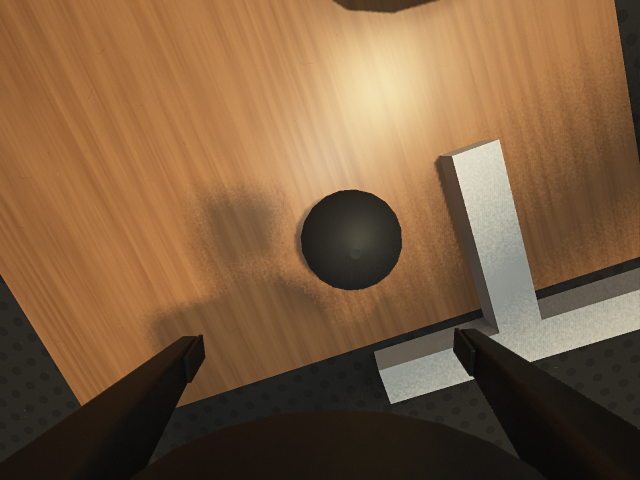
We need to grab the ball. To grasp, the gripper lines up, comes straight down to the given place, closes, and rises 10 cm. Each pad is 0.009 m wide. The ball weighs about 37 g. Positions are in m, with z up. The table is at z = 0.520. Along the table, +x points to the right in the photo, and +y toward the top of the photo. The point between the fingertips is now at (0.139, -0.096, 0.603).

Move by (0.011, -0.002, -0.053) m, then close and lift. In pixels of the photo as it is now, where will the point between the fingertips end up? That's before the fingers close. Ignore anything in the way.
(348, 290)

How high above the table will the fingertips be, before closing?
0.030 m

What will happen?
It slips out as the fingers close.

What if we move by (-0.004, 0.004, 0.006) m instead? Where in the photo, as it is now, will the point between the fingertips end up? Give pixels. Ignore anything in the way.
(315, 341)

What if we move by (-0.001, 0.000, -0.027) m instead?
(325, 309)
